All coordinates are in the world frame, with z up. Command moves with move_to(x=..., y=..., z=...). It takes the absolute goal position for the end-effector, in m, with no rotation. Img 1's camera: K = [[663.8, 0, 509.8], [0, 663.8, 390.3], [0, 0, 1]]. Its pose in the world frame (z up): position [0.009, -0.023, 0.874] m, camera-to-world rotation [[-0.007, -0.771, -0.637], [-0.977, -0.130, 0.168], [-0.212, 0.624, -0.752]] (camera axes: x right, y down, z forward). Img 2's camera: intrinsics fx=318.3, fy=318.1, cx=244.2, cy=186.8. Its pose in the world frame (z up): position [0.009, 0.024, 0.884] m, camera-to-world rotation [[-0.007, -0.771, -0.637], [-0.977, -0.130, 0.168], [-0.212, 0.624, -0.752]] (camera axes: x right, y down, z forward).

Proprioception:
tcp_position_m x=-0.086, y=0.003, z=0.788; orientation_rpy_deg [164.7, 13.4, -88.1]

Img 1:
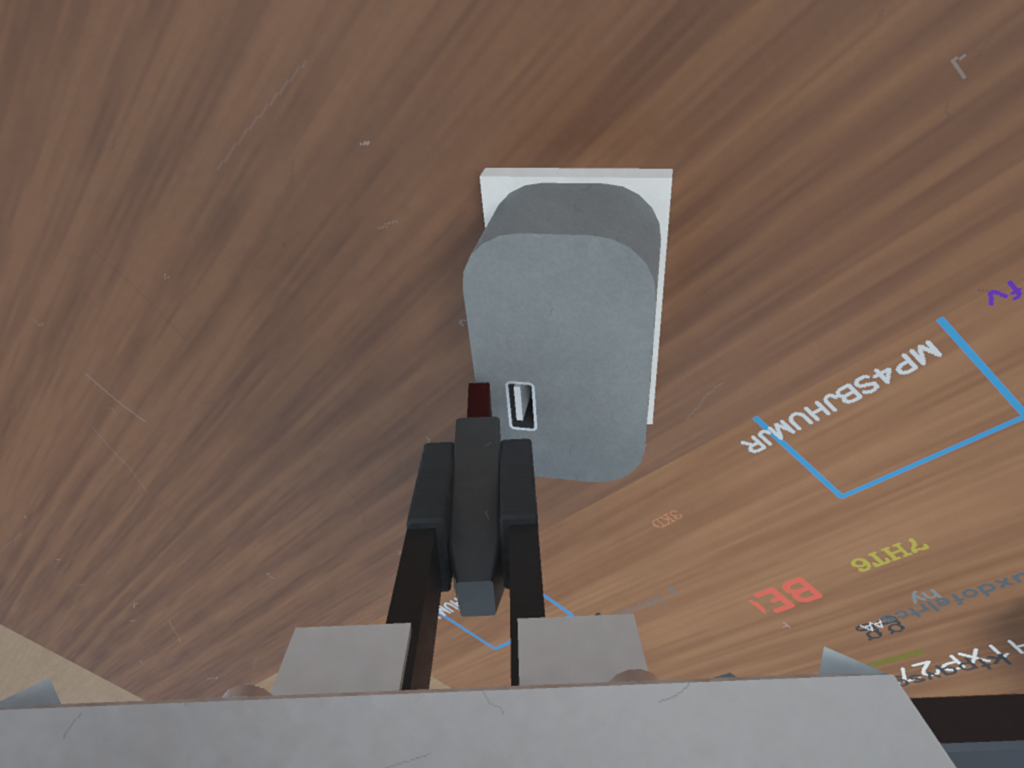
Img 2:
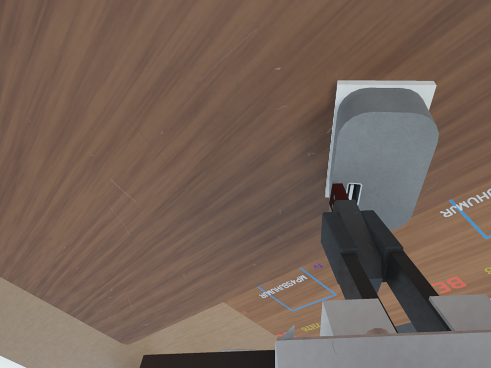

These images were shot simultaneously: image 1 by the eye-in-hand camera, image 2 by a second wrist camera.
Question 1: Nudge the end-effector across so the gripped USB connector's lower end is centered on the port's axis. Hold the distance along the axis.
move_to(x=-0.088, y=-0.005, z=0.788)
